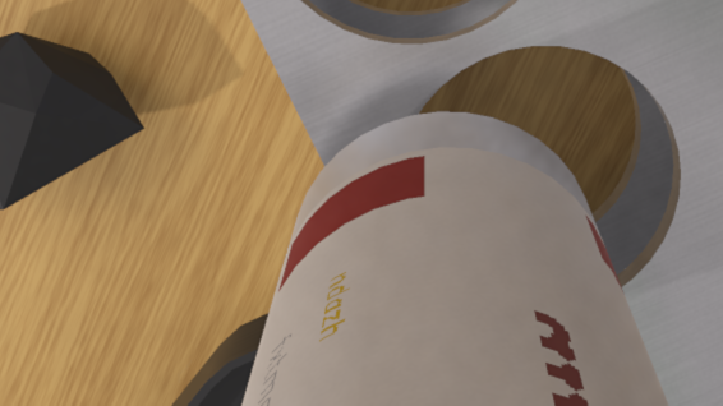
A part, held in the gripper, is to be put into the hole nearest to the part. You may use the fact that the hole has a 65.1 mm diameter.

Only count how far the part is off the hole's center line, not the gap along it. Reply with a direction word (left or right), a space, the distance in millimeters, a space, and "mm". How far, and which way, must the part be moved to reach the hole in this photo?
right 23.5 mm
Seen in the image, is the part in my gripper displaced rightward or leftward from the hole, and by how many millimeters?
Leftward, 23.5 mm
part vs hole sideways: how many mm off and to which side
23.5 mm, left
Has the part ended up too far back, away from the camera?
Yes
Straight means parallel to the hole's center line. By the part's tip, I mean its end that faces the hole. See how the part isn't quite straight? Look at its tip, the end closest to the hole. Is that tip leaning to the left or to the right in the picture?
Right
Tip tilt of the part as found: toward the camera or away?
As found, the tip is tilted 4° toward the camera.
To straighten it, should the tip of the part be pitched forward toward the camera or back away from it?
The tip should be pitched back away from the camera.
